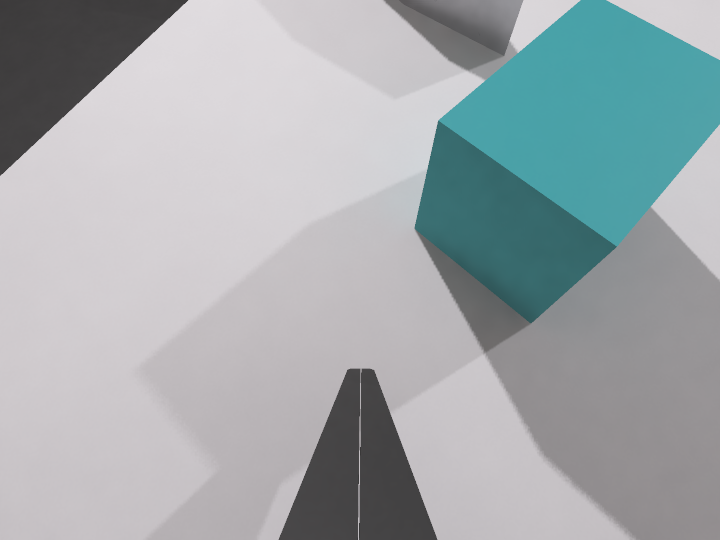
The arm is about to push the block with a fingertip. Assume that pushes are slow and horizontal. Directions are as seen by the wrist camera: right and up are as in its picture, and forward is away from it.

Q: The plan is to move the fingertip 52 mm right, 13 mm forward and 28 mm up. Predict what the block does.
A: It slides, and turns counterclockwise by about 15° (seen from above).
